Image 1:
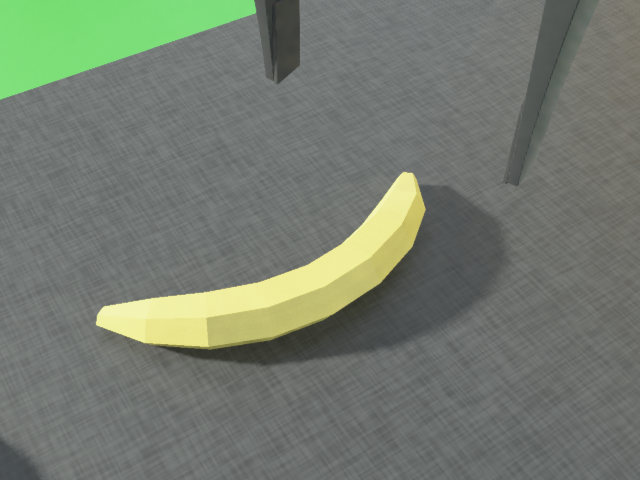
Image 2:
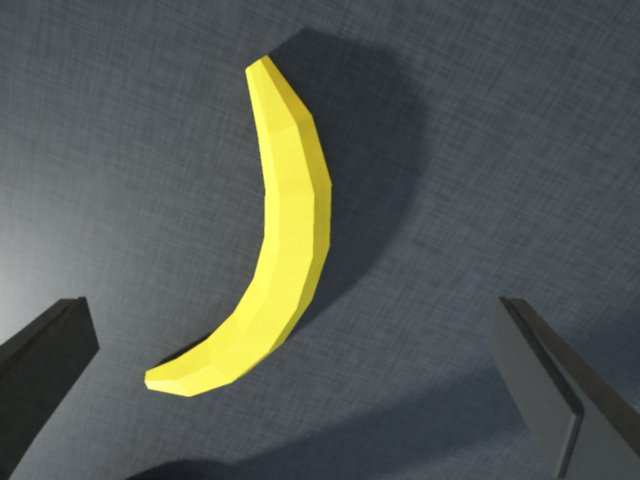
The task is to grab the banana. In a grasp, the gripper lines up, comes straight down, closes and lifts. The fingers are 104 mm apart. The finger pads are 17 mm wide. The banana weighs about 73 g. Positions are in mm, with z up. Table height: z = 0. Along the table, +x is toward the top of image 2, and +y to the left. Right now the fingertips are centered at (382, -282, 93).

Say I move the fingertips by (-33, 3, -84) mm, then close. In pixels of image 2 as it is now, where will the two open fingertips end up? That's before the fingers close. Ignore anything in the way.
(189, 275) and (413, 274)

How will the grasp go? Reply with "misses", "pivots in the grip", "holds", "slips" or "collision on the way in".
holds
